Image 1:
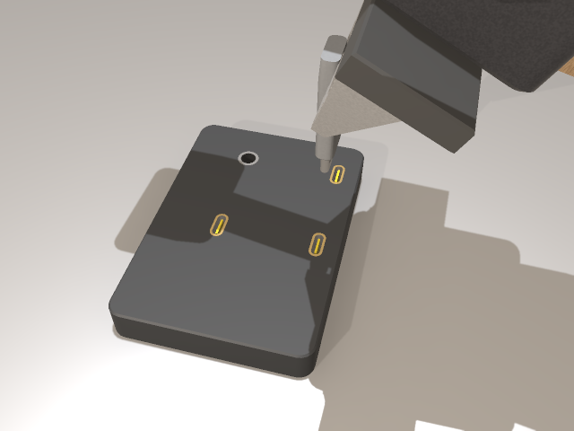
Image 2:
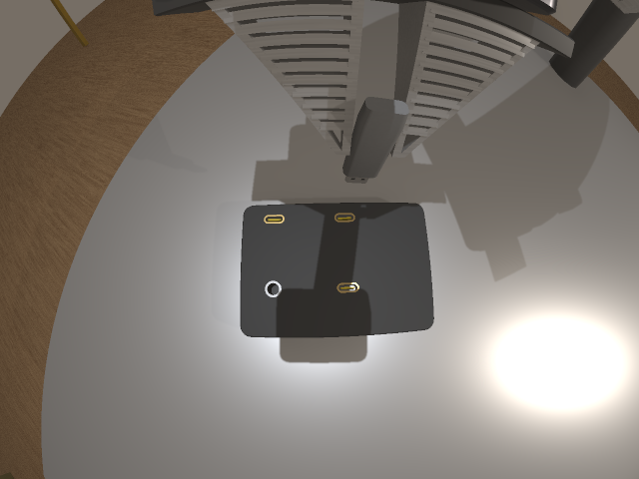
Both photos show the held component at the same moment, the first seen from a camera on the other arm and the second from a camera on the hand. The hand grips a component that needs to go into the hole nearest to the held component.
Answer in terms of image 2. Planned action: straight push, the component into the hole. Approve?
No. Swing the component's tail end 4 deg left, pivoting on its tip. Shift the component 1 mm closer to the camera. Then push it straight in.
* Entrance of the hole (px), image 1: (317, 244)
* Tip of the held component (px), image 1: (326, 163)
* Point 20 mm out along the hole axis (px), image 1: (320, 203)
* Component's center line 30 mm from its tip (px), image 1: (332, 80)
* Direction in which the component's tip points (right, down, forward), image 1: [0.01, 0.63, 0.78]
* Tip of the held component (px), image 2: (356, 180)
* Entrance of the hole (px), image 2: (344, 217)
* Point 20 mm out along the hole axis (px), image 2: (349, 202)
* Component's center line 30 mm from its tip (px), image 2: (377, 129)
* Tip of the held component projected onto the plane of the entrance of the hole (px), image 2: (346, 215)
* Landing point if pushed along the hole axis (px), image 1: (320, 246)
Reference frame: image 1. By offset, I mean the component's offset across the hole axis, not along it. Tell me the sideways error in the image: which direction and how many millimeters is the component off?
Right, 1 mm
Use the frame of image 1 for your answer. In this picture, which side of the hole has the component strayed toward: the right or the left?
It has strayed toward the right.
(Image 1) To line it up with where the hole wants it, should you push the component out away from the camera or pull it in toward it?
Push out
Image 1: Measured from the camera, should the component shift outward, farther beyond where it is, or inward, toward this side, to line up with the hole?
Outward
